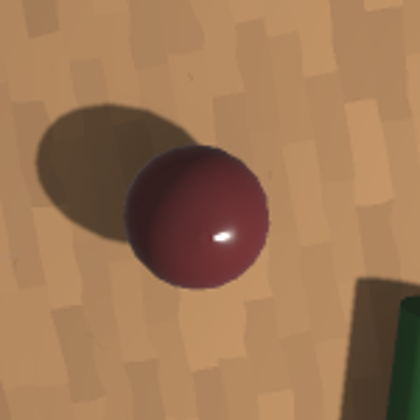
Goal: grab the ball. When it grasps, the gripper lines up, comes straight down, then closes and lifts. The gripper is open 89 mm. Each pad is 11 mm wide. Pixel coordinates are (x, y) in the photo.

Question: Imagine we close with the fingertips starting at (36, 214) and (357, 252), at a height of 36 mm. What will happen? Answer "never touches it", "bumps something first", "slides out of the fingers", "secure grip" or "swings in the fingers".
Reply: slides out of the fingers
